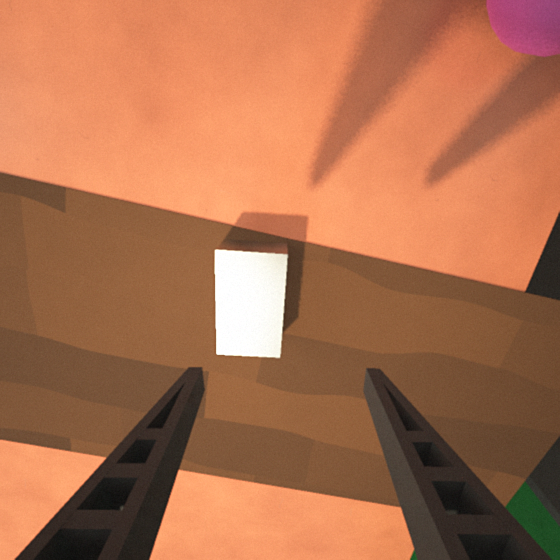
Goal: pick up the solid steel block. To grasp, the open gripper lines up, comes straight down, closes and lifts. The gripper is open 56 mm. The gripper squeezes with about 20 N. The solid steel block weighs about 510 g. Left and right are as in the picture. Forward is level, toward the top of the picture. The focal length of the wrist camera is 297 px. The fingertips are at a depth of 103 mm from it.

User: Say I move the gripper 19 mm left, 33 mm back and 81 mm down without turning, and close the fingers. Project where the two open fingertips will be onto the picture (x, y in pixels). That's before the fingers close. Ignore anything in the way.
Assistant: (211, 336) and (298, 336)

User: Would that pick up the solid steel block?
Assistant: Yes

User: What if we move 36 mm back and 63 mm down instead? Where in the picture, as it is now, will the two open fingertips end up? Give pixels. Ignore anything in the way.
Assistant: (236, 356) and (331, 356)

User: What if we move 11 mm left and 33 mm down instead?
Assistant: (198, 329) and (322, 329)

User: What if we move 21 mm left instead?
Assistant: (142, 378) and (302, 379)

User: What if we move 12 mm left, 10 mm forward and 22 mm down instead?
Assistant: (185, 321) and (322, 322)
